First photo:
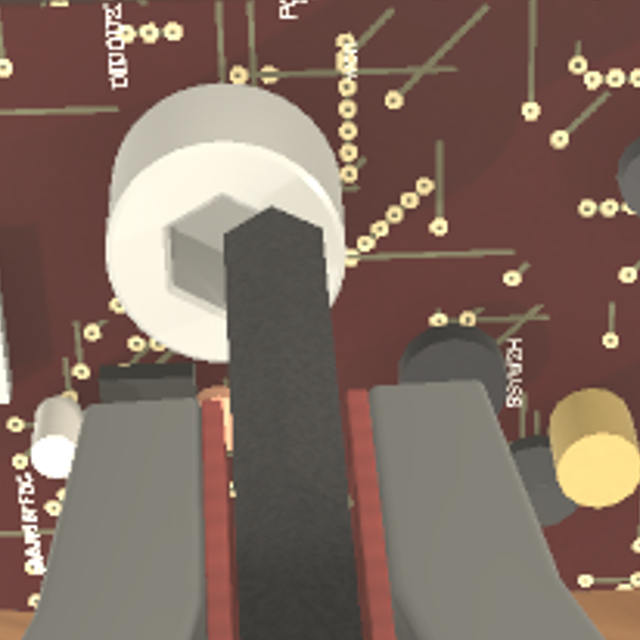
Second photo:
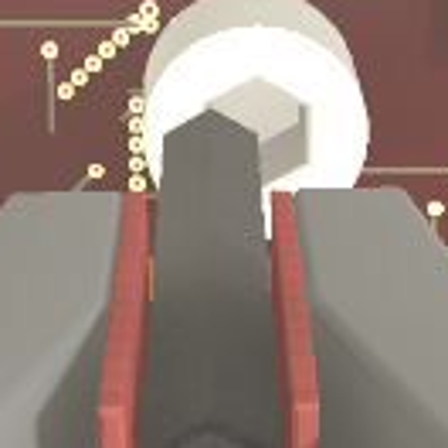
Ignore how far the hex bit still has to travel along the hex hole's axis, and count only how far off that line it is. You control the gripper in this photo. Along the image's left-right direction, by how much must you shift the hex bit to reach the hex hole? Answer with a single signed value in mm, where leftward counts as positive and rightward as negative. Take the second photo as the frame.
-3.2 mm
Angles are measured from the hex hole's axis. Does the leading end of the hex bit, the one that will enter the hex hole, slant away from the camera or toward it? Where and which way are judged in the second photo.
away
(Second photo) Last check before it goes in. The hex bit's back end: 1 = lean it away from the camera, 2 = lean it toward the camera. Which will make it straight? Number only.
1
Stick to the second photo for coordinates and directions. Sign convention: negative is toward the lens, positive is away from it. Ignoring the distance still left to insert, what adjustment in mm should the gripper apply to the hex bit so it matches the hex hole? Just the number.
-0.6
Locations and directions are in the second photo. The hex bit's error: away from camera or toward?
Away from the camera.
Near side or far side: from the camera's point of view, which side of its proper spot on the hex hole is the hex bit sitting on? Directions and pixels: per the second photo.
Far side
